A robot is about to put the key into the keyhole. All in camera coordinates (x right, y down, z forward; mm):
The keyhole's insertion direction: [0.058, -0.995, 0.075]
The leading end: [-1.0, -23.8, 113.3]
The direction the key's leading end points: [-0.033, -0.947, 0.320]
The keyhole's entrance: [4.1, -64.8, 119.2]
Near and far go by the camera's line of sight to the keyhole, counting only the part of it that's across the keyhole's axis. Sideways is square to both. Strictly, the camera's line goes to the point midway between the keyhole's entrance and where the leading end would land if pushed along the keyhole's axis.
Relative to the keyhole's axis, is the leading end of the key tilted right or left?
left

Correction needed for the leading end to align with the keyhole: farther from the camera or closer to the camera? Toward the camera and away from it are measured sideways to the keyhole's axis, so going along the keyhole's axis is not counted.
farther

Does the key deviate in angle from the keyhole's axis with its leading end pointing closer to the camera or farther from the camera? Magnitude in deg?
14 degrees farther

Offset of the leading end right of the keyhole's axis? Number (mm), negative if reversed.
-2.7
